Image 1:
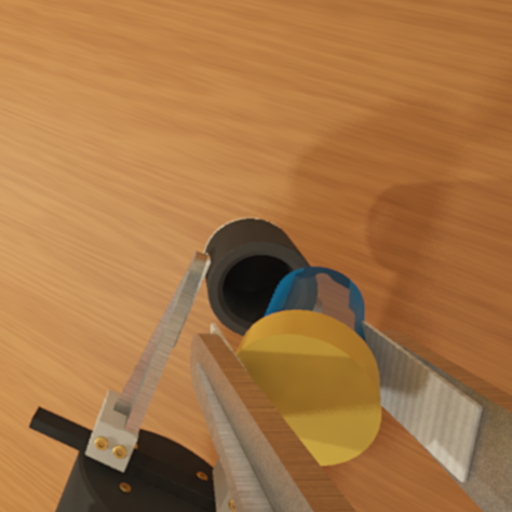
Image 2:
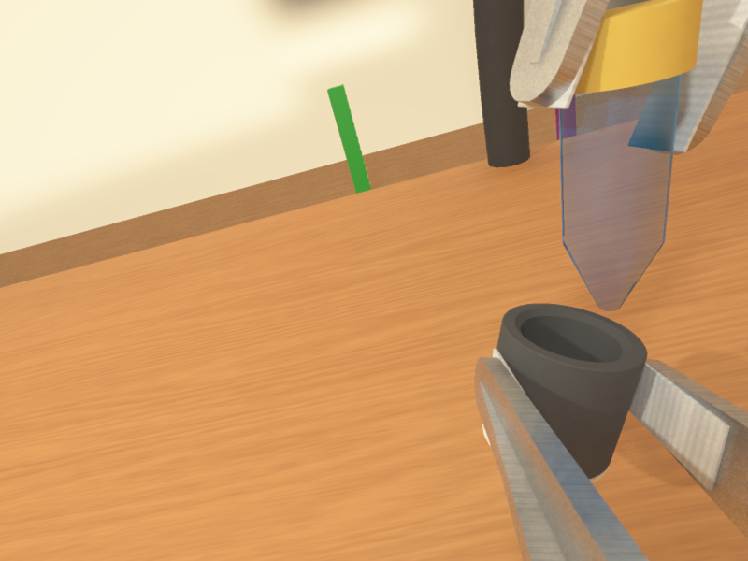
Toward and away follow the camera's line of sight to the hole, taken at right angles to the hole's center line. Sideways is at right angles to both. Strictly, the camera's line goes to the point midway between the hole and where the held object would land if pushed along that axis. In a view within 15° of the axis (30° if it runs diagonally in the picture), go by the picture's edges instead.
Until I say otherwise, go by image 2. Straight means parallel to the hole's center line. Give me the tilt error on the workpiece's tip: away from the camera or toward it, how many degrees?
Away from the camera, 13°

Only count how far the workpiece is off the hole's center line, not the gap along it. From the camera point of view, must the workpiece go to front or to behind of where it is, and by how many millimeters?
To front, 19 mm

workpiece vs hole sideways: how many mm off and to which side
8 mm, right

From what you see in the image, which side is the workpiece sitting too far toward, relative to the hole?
The right

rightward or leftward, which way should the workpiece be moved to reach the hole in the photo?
leftward

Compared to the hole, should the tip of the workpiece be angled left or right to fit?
Left.

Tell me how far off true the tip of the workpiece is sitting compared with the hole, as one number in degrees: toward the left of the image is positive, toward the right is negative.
-11°
